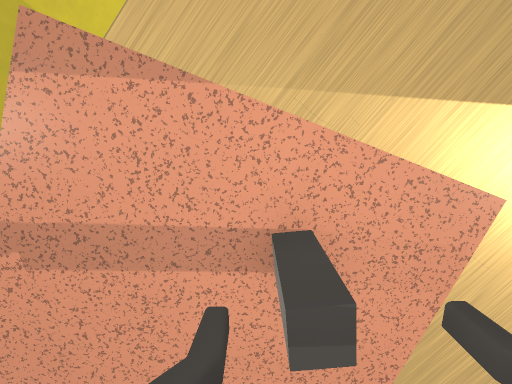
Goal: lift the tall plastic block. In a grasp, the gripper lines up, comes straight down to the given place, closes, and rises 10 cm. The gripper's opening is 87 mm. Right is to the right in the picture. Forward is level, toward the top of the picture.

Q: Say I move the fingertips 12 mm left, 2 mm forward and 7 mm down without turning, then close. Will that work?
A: Yes.

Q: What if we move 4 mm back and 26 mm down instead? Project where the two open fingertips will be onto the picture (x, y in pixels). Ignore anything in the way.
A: (233, 289) and (404, 285)

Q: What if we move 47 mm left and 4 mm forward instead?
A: (110, 313) and (328, 308)
